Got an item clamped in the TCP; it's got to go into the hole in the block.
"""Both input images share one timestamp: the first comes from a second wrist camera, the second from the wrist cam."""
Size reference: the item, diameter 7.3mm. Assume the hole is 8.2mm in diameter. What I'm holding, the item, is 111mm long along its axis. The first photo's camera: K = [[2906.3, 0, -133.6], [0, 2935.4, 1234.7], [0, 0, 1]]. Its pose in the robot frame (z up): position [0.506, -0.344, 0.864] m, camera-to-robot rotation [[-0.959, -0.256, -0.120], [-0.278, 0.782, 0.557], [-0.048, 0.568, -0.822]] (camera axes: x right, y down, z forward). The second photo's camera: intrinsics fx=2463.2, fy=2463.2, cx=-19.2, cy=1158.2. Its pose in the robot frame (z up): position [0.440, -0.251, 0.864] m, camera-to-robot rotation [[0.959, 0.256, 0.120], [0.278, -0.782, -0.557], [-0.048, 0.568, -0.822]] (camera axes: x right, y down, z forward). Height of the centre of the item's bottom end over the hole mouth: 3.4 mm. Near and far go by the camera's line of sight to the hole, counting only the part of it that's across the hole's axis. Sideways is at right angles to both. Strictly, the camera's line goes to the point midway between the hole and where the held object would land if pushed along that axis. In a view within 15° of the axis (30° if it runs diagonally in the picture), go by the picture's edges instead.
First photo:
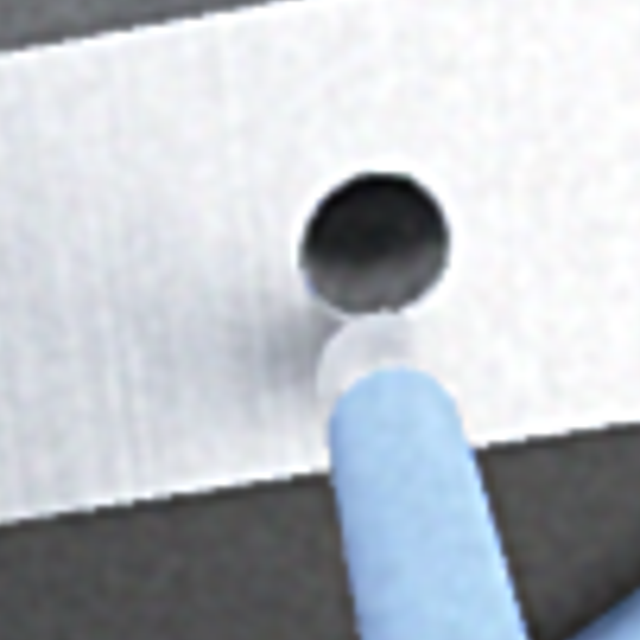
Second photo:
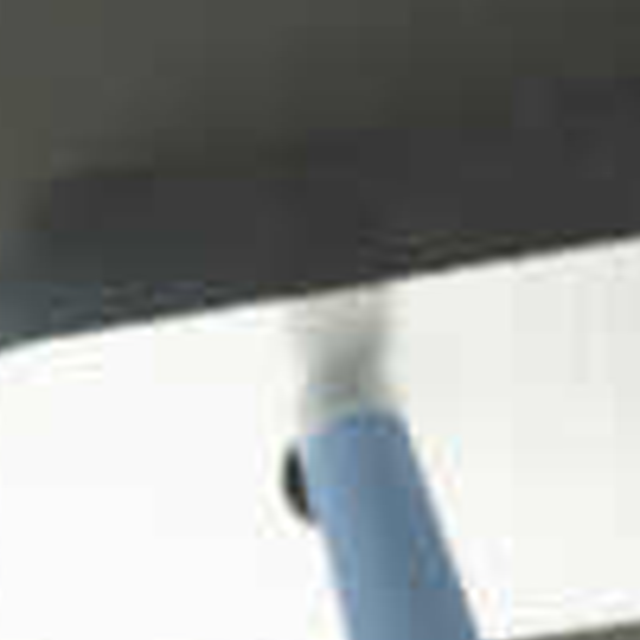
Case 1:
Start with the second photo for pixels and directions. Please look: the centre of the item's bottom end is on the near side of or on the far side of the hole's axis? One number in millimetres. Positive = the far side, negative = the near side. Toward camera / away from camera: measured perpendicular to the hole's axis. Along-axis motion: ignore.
-6
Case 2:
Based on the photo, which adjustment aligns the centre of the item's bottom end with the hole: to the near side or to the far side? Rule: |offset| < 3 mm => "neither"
Far side
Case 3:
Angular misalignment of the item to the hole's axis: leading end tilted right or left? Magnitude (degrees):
Left, 1 deg
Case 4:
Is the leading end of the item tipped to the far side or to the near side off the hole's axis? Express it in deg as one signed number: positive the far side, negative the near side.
-1
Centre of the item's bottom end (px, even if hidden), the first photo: (379, 370)
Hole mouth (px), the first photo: (375, 248)
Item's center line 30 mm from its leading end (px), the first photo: (422, 558)
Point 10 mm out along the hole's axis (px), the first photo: (392, 301)
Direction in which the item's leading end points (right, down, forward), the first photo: [0.08, -0.55, 0.83]
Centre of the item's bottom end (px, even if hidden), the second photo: (343, 405)
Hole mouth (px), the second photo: (340, 474)
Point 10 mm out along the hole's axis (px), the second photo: (351, 525)
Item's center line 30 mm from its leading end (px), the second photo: (394, 578)
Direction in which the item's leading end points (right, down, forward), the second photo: [0.02, -0.58, 0.81]
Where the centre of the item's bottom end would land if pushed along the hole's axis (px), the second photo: (340, 390)
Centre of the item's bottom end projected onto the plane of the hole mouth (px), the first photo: (374, 351)
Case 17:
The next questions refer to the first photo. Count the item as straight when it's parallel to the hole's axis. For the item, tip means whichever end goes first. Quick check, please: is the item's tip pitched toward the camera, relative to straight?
No
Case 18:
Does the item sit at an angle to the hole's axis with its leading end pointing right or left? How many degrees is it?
Right, 1 deg
